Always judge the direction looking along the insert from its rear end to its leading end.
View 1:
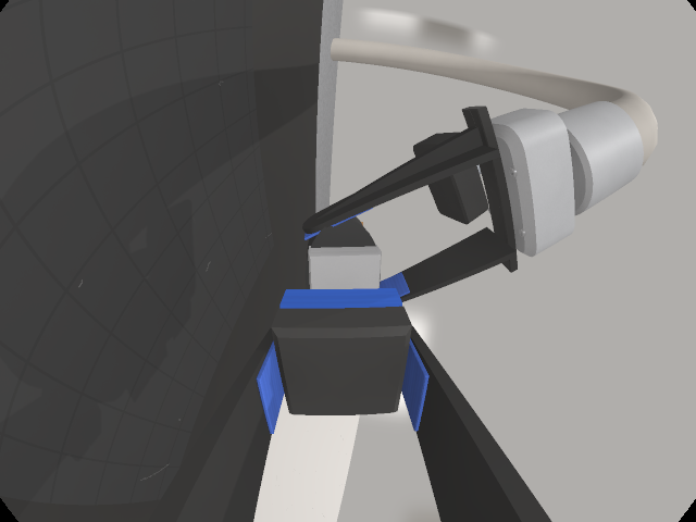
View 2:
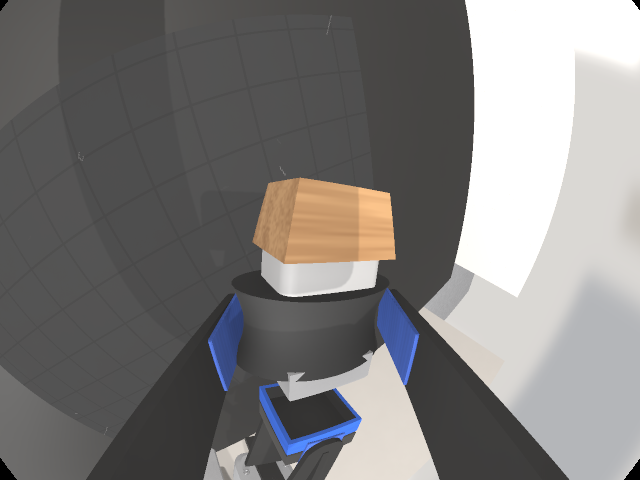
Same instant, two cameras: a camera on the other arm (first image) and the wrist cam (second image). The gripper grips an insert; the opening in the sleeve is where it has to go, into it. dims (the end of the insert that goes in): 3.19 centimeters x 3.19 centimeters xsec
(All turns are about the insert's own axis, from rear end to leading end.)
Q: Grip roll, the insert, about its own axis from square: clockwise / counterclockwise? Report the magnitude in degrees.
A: Counterclockwise, 27.5°
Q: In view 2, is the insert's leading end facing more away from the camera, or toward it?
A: Away
